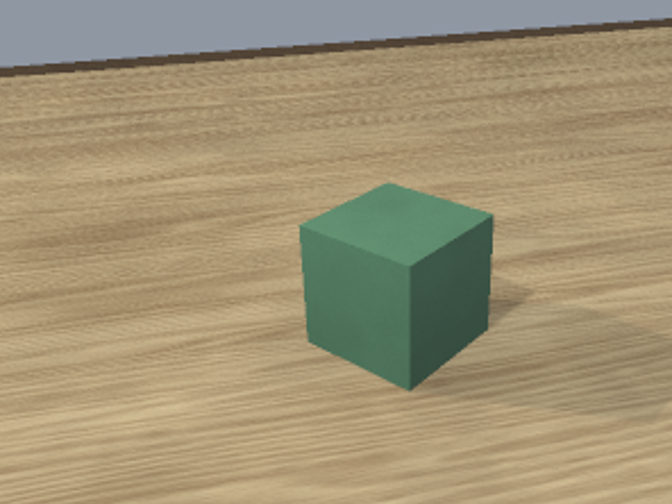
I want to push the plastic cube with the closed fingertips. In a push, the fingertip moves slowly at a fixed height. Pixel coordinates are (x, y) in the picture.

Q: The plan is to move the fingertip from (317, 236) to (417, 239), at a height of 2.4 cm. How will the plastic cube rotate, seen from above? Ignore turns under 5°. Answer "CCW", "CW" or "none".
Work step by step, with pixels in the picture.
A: In the picture, it goes mostly right.
The center of mass is at (398, 280). Projected to the push's height, it's at (397, 269).
The push's line passes above the center of mass.
Pushing right, above the center of mass, turns it clockwise.
Answer: CW
